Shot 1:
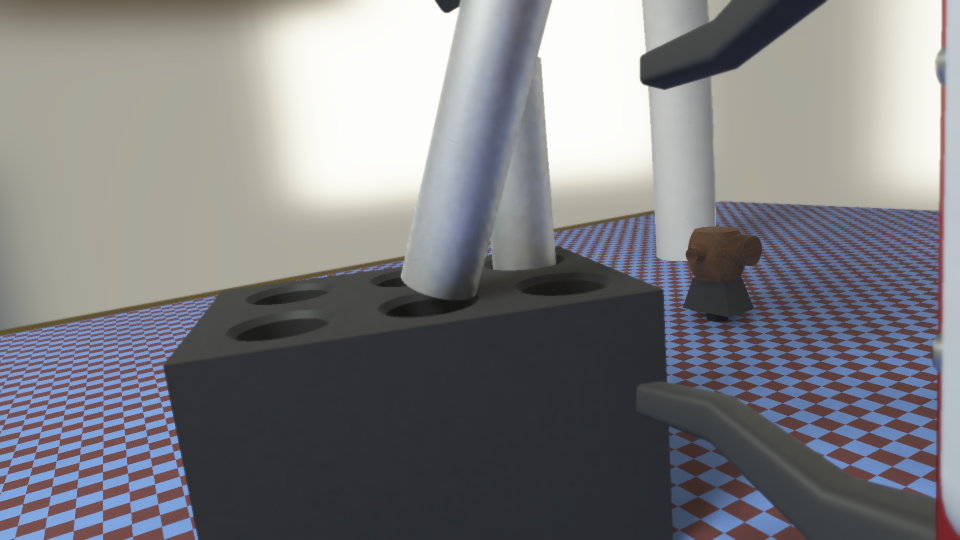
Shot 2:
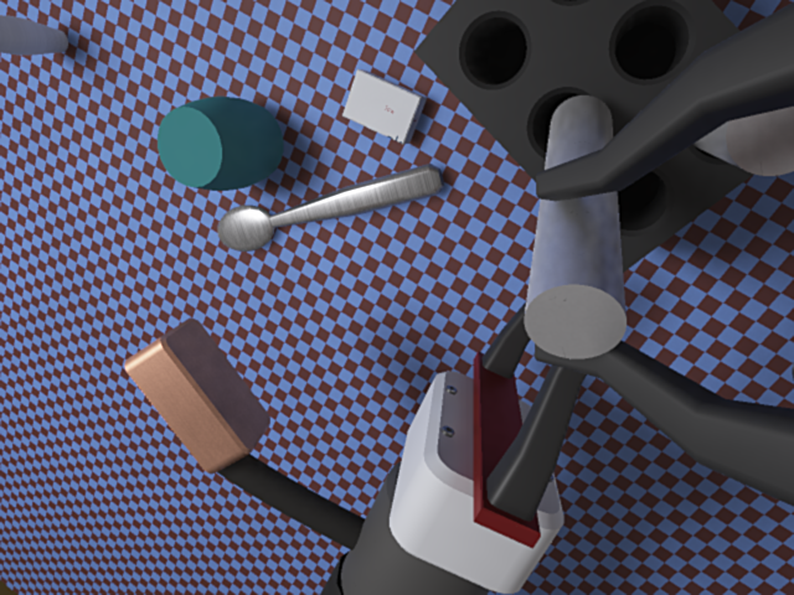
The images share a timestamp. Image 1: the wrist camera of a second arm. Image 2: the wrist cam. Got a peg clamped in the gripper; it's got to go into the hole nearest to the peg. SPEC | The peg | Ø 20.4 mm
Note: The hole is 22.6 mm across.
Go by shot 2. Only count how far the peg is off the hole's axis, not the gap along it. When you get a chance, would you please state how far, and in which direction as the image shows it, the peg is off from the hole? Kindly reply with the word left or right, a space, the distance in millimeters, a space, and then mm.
right 5.9 mm
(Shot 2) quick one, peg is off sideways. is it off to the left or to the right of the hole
to the right
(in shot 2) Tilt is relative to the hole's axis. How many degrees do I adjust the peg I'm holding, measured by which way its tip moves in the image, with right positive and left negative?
3.8°
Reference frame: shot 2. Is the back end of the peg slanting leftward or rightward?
It slants rightward.
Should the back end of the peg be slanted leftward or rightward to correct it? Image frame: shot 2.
It should be slanted leftward.
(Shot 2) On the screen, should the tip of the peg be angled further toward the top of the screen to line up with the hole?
No
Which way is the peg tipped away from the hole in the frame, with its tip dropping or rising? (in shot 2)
rising
